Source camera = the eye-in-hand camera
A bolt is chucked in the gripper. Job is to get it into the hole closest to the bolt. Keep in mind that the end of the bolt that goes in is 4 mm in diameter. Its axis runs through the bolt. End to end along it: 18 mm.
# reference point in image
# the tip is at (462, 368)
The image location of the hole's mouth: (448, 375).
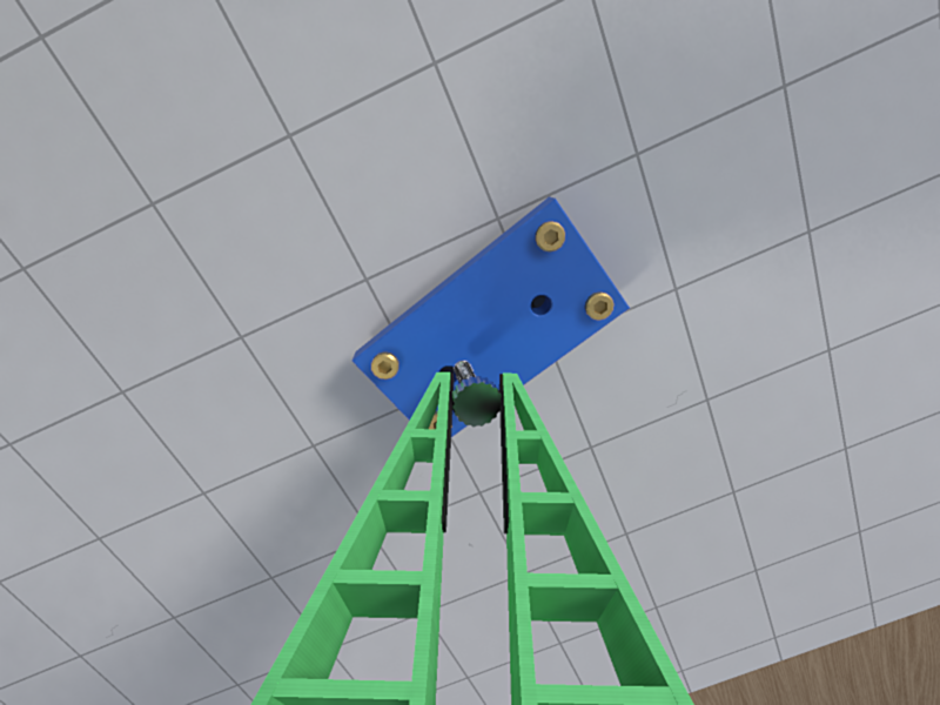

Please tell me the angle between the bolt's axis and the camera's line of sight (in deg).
25°
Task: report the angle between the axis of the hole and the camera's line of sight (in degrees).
24°
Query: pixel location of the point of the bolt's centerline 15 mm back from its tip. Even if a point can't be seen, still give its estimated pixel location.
(474, 397)
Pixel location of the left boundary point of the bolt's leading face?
(453, 369)
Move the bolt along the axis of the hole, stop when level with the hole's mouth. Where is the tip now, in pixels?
(461, 361)
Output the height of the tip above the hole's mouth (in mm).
4.1 mm
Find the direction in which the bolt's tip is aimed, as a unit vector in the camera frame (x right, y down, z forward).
[-0.17, -0.36, 0.92]
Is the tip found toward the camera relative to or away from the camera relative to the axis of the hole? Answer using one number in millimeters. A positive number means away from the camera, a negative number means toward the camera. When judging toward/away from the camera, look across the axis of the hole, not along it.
-3.2
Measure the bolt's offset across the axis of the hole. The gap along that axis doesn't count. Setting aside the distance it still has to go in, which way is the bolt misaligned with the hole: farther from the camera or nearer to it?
Nearer
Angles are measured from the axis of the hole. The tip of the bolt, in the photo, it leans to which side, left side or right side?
left
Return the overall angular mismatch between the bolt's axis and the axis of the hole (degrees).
6°
